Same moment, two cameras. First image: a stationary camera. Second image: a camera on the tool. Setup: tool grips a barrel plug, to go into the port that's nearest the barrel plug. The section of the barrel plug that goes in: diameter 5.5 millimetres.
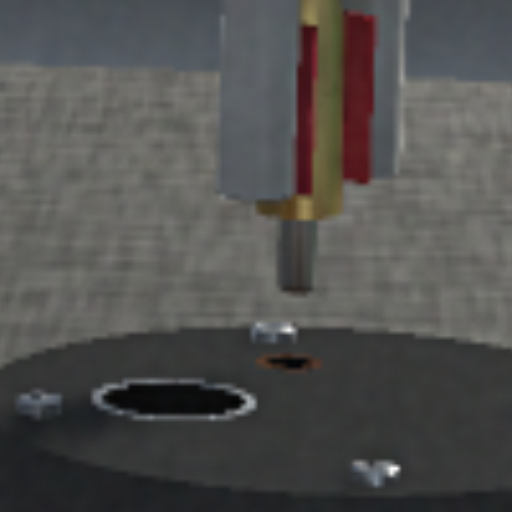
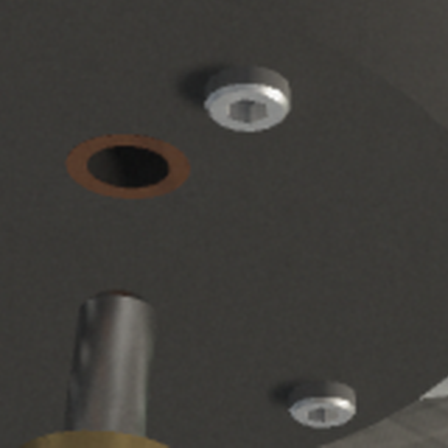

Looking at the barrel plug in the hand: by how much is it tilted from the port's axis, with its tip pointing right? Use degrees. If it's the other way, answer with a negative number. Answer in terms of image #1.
1
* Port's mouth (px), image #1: [289, 362]
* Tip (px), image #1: [296, 290]
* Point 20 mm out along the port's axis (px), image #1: [295, 218]
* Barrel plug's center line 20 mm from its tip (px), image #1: [300, 145]
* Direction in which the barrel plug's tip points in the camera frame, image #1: [-0.01, 0.99, 0.16]
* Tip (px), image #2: [119, 302]
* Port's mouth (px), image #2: [128, 166]
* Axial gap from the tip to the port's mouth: 10.1 mm
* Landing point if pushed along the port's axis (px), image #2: [132, 170]
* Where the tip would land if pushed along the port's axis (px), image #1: [294, 363]
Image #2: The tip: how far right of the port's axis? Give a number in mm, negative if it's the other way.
0.3
